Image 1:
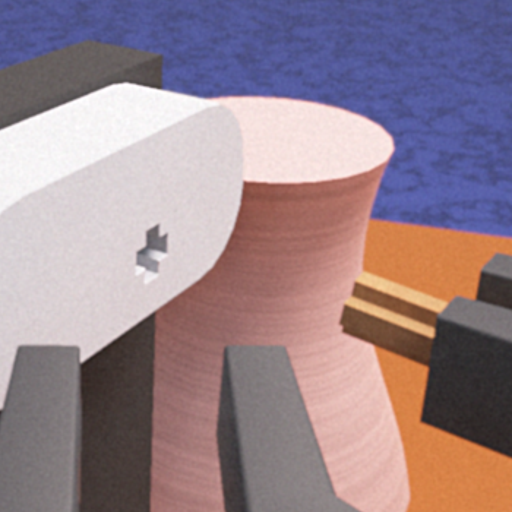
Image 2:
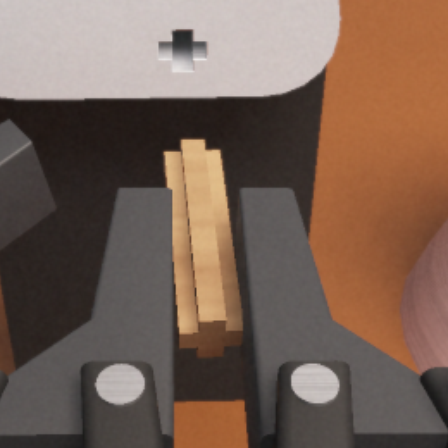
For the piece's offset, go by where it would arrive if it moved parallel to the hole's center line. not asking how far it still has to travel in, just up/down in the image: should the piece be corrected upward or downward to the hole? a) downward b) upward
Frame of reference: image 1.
a
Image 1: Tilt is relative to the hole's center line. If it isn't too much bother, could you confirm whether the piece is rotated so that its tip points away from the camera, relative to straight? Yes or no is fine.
No
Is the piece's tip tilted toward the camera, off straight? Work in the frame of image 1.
Yes.
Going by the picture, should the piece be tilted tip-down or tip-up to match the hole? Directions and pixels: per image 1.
tip-down
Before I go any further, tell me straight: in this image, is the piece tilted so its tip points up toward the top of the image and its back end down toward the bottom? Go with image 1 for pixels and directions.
Yes
